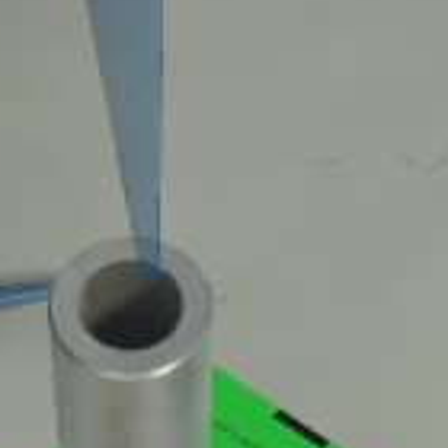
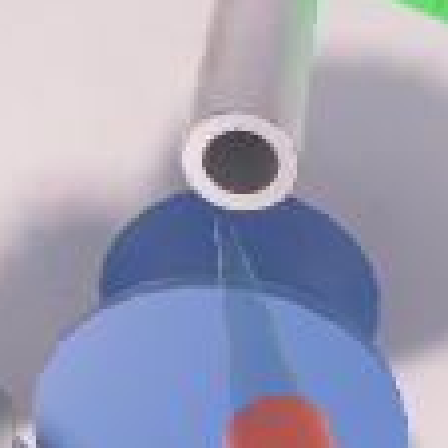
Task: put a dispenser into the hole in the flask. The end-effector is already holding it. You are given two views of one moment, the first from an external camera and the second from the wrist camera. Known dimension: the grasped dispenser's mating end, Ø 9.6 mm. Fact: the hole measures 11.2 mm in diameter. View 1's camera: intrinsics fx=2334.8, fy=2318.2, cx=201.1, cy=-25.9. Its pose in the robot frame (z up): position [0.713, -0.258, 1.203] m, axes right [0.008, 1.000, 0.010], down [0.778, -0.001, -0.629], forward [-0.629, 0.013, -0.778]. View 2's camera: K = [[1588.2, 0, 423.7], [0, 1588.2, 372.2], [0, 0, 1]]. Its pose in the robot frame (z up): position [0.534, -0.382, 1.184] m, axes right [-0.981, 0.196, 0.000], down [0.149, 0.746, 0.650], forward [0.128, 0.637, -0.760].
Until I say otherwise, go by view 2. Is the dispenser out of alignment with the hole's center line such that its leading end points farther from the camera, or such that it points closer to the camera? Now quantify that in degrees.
9 deg farther
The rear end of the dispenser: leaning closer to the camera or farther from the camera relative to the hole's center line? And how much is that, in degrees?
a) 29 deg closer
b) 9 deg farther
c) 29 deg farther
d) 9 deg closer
d
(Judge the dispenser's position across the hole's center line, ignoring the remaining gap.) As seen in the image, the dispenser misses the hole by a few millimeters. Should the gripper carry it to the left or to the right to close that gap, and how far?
To the right, 1.3 mm
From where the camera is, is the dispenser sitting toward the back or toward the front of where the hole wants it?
back
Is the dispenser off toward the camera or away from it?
away
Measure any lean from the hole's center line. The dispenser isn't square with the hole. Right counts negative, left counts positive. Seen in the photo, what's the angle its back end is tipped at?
-11°
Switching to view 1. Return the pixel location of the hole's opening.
(130, 304)
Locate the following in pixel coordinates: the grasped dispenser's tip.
(150, 271)
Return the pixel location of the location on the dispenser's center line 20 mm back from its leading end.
(136, 124)
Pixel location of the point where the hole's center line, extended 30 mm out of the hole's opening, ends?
(126, 143)
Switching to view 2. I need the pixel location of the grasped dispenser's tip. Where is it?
(221, 219)
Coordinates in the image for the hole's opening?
(240, 162)
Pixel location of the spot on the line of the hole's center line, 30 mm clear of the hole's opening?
(220, 288)
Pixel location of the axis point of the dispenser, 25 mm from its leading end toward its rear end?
(244, 311)
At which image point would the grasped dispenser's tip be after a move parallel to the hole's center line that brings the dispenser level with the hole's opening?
(228, 177)
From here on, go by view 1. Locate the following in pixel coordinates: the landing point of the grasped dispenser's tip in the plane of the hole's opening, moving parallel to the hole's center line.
(150, 324)
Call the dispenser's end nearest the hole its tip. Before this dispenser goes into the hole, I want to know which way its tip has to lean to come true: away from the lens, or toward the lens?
Away from the lens
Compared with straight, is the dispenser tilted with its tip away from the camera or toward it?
It's tilted with its tip toward the camera.
